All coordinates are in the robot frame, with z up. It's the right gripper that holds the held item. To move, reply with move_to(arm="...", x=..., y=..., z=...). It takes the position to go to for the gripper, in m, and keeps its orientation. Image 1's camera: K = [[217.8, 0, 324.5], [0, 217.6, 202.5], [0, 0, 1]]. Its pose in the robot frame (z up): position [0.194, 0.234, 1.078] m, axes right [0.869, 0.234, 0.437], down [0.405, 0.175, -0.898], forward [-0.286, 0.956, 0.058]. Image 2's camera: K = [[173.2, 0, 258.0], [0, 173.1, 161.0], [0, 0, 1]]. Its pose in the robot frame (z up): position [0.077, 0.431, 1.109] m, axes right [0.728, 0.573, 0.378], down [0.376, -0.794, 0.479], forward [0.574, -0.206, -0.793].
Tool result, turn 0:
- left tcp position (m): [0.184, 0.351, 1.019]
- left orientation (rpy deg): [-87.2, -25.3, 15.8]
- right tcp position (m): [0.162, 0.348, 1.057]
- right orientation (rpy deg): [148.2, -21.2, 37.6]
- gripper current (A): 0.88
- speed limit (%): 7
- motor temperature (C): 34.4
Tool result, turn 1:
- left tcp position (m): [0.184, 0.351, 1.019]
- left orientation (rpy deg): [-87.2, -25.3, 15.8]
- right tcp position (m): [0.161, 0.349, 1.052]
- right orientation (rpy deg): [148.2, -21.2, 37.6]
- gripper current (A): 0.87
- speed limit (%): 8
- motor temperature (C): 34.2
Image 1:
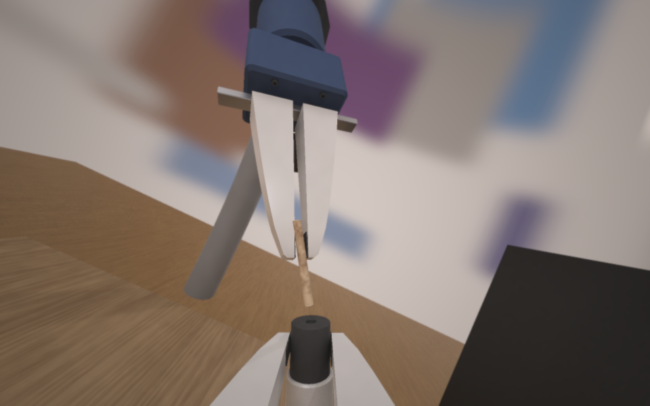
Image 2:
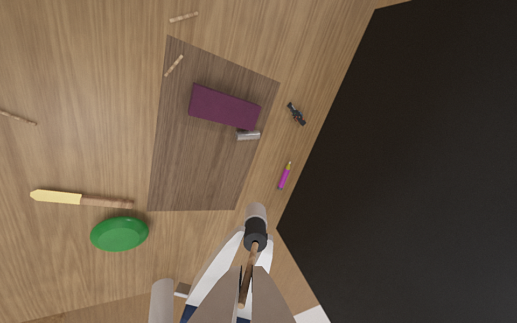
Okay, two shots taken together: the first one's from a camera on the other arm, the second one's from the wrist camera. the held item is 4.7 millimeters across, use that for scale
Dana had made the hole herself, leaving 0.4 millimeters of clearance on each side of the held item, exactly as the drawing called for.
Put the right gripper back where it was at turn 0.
move_to(arm="right", x=0.162, y=0.348, z=1.057)

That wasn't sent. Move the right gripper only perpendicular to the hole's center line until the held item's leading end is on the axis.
move_to(arm="right", x=0.163, y=0.345, z=1.053)

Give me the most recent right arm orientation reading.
[148.2, -21.2, 37.6]
